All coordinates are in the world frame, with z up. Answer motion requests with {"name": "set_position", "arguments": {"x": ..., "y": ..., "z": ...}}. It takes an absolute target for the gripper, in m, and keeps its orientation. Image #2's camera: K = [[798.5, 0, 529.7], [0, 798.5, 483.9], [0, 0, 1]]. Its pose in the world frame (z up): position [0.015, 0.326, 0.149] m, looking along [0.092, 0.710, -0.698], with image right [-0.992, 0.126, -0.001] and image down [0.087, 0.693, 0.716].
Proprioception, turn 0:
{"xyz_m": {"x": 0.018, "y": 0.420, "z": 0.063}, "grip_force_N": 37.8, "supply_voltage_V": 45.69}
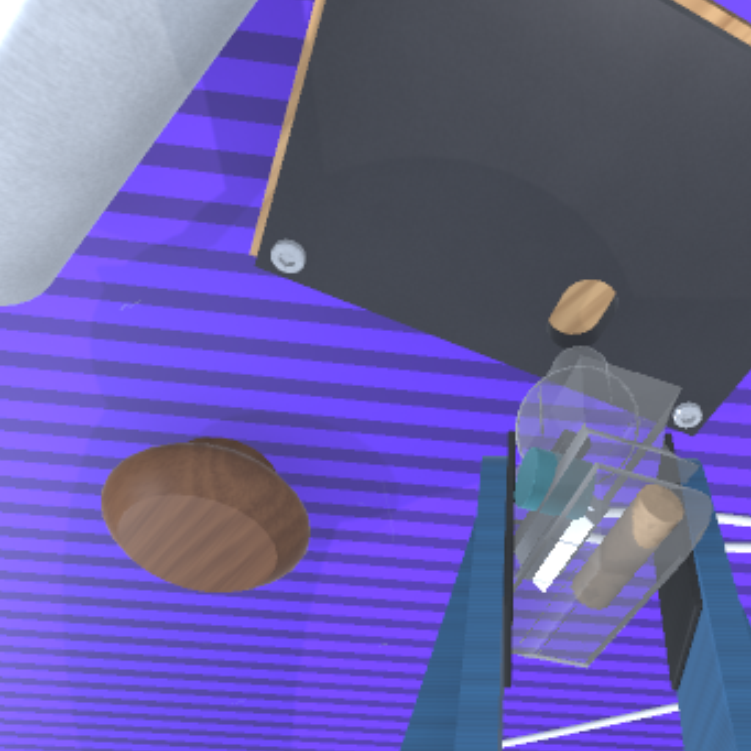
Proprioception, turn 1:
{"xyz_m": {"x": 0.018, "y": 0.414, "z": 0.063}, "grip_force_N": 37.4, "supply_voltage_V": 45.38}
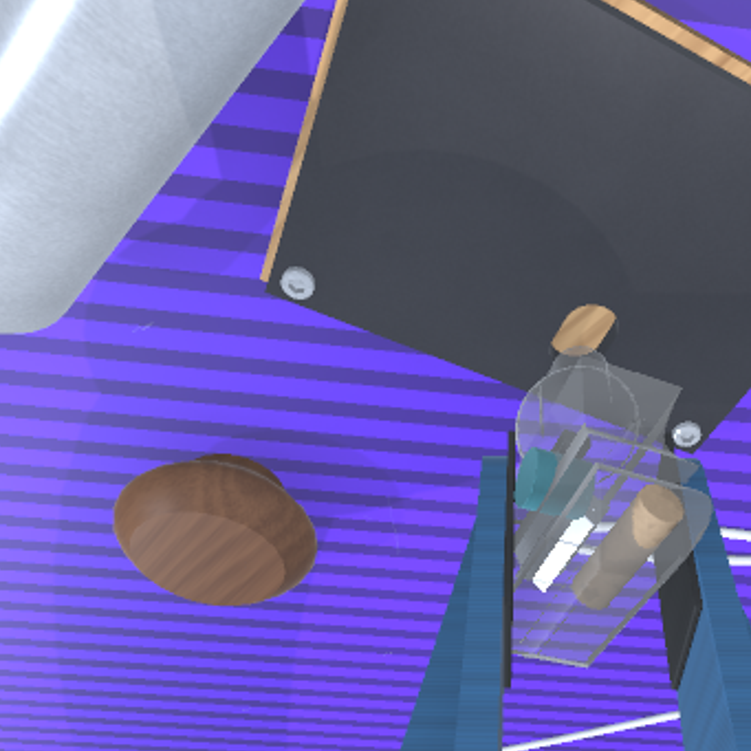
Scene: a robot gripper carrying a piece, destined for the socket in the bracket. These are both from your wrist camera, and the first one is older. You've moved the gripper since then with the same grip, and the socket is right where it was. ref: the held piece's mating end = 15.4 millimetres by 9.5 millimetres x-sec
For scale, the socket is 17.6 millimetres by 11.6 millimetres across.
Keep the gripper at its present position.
{"name": "set_position", "arguments": {"x": 0.018, "y": 0.414, "z": 0.063}}
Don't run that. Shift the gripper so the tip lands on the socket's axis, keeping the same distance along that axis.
{"name": "set_position", "arguments": {"x": 0.016, "y": 0.426, "z": 0.063}}
